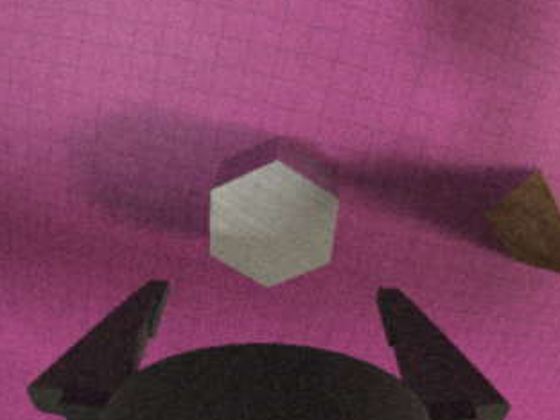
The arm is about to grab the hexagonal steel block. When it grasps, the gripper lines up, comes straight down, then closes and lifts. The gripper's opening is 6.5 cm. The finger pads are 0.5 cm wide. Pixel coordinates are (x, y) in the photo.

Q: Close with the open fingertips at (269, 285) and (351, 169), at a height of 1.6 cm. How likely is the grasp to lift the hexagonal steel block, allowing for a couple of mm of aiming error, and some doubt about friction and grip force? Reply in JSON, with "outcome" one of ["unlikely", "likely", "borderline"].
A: {"outcome": "unlikely"}
